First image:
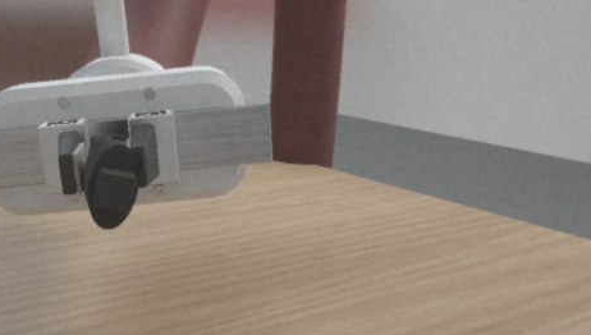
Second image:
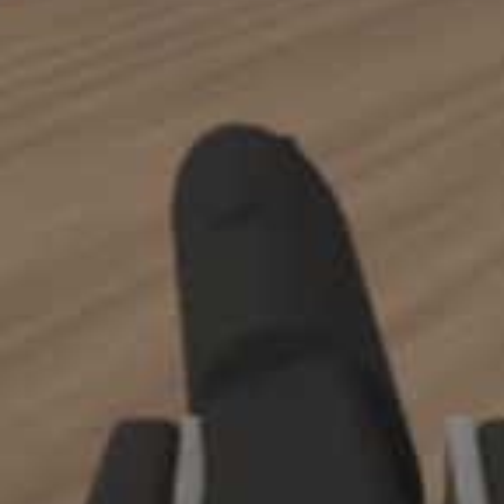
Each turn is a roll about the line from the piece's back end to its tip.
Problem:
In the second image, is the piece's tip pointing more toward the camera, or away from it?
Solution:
away

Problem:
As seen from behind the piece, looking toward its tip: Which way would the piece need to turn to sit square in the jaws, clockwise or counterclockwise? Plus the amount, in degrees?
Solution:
18° clockwise

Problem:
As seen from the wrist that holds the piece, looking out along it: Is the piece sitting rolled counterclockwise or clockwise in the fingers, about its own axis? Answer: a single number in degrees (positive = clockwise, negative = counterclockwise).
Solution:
-18

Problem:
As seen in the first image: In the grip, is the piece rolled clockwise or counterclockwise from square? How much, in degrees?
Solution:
18° clockwise
